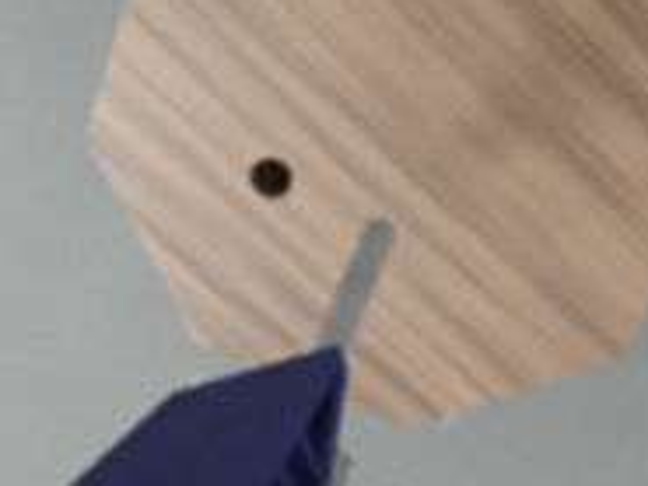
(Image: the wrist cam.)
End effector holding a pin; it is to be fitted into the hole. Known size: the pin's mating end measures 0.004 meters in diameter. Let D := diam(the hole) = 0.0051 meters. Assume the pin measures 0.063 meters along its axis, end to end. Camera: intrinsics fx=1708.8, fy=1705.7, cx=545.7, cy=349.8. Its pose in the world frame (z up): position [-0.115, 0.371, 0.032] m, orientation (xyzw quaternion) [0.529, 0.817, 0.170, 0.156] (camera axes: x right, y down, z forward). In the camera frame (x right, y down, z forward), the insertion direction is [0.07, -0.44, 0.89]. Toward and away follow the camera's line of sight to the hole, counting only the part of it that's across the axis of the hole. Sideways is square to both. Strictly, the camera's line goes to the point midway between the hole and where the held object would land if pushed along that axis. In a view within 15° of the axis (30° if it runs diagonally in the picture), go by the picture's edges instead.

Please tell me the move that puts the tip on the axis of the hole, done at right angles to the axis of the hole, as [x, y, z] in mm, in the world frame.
[4.8, -15.0, 0.0]

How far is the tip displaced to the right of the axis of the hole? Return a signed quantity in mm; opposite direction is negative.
14.5

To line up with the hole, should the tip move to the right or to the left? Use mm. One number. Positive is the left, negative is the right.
14.5

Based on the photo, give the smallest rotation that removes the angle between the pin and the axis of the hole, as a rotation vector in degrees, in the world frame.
[0, 0, 0]

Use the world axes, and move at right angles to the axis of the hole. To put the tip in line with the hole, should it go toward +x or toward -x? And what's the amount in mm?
+x, 4.8 mm

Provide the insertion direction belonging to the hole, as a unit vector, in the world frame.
[0.00, 0.00, -1.00]

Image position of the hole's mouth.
(271, 178)

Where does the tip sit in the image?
(379, 233)

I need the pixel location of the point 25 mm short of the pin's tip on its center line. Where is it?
(340, 325)

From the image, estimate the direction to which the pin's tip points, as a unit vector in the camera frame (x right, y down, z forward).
[0.07, -0.44, 0.89]

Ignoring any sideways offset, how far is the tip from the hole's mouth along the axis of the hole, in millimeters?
13.3 mm

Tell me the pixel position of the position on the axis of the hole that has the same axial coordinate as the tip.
(246, 218)

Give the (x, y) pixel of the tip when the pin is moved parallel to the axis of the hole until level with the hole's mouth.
(396, 192)

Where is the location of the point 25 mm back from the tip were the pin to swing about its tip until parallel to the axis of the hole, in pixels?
(340, 325)
